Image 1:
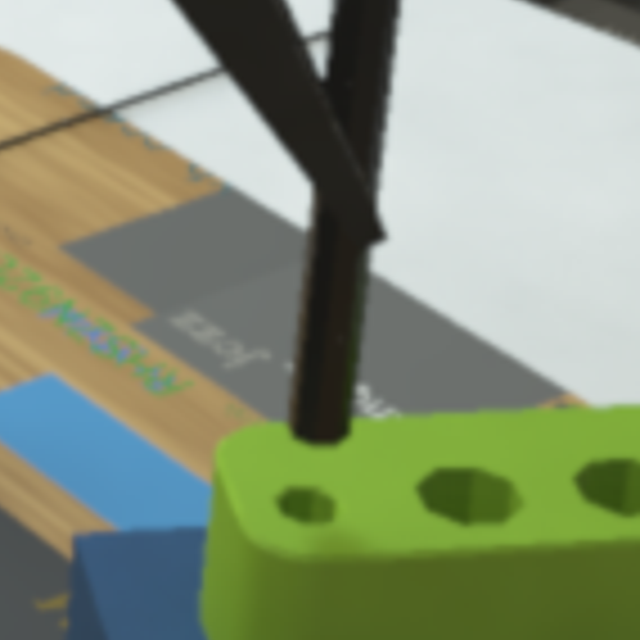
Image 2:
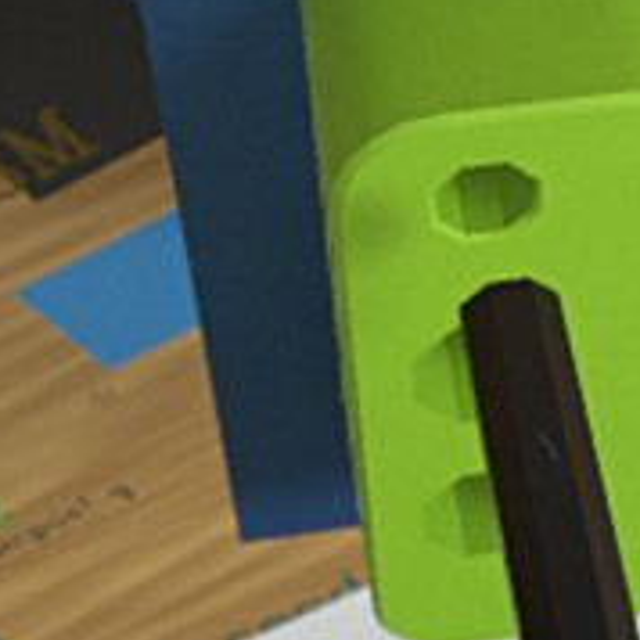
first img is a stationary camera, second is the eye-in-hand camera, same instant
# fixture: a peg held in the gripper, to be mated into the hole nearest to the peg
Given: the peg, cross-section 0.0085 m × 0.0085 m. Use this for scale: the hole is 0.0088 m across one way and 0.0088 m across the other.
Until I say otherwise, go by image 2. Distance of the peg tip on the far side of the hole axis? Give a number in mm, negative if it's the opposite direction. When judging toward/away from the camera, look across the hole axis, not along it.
0

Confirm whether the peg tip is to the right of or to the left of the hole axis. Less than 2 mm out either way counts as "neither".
neither
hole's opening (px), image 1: (309, 504)
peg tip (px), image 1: (318, 432)
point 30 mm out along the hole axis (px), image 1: (330, 324)
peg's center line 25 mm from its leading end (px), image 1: (335, 279)
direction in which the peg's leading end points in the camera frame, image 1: [-0.02, 0.84, 0.54]
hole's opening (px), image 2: (486, 203)
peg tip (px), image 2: (508, 310)
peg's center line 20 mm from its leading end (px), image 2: (549, 504)
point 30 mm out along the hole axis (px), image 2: (544, 480)
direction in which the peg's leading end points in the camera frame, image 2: [-0.18, -0.72, 0.67]
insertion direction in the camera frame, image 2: [-0.18, -0.72, 0.67]
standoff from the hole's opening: 12 mm
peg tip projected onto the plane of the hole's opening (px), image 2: (486, 204)
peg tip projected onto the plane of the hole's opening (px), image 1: (310, 504)
